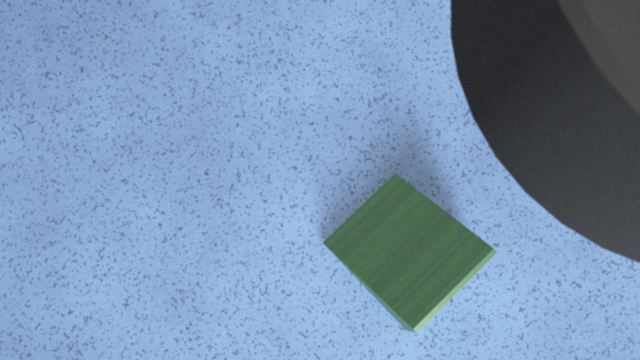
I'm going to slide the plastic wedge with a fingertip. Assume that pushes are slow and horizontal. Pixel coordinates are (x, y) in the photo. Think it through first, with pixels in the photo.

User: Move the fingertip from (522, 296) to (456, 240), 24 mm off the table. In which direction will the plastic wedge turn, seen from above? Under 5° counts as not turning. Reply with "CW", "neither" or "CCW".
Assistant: Center of mass: (415, 260)
Looking along the push, its line passes 16 mm right of the center of mass.
Pushing on the right turns it counterclockwise.
Answer: CCW
